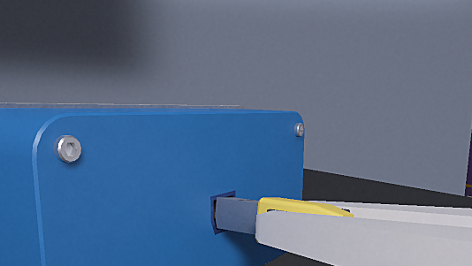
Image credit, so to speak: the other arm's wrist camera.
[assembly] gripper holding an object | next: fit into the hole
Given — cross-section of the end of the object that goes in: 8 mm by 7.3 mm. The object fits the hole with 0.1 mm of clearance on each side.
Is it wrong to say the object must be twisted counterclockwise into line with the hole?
No
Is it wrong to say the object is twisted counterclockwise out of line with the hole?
Yes
